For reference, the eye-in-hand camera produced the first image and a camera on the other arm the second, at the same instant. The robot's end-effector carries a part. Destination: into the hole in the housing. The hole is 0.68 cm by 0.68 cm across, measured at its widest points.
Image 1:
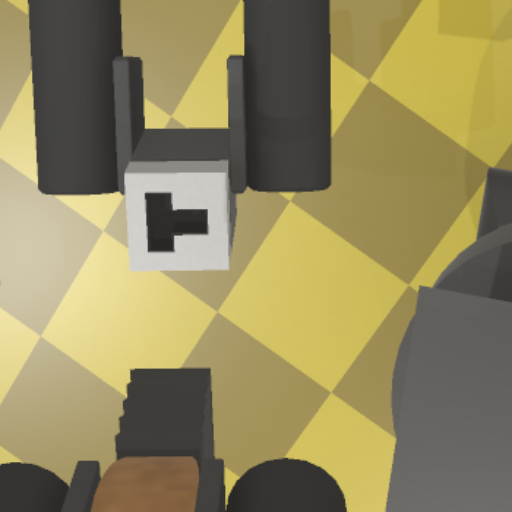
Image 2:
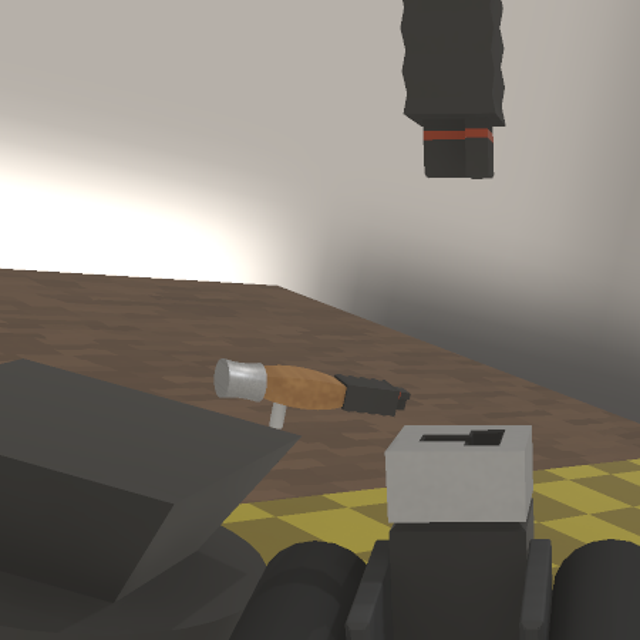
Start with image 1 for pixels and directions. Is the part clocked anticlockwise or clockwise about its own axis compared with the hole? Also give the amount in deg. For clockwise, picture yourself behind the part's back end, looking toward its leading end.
0°

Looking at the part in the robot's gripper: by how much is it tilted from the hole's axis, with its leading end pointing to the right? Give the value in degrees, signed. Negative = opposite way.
-1

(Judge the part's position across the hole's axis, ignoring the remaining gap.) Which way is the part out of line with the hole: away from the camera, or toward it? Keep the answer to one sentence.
It is out of line away from the camera.

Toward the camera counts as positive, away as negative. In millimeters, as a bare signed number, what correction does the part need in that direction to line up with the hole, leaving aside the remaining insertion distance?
13.0

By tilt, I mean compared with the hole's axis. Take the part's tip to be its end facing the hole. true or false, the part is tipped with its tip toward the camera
true

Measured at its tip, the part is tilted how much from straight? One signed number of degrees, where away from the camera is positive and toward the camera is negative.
-4°

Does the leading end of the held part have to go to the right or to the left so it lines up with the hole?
Left

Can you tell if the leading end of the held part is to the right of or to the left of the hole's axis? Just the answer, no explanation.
Right
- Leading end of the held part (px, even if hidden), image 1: [176, 401]
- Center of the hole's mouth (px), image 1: [177, 222]
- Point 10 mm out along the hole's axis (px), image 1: [170, 245]
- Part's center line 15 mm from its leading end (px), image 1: [166, 469]
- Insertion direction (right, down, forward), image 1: [-0.01, -0.37, 0.93]
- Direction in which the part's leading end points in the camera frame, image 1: [-0.01, -0.44, 0.90]
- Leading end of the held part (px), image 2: [458, 177]
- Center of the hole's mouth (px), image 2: [461, 437]
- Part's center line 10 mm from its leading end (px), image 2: [455, 67]
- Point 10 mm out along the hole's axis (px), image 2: [458, 325]
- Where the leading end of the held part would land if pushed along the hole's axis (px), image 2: [465, 410]
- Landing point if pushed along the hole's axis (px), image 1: [190, 332]

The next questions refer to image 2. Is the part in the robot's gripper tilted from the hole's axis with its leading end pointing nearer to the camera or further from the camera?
Nearer

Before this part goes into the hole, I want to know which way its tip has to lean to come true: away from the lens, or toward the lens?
Away from the lens

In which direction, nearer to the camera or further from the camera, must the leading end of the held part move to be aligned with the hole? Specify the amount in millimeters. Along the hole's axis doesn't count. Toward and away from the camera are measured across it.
Nearer, 13.8 mm

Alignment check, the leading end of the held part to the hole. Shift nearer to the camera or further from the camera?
Nearer
